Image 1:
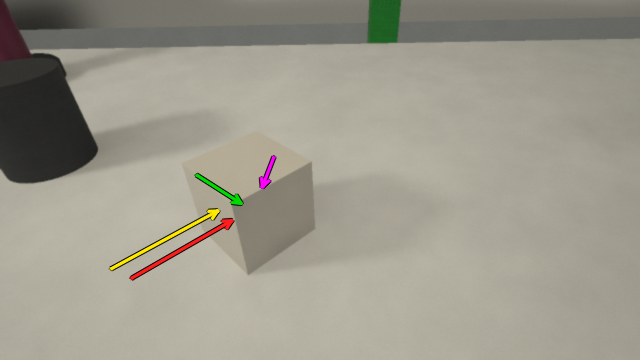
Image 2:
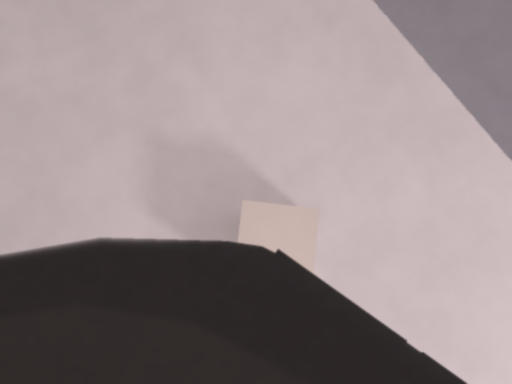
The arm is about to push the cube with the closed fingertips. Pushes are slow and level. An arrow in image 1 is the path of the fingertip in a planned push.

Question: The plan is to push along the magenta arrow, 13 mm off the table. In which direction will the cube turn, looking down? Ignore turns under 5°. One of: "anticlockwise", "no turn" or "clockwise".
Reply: no turn
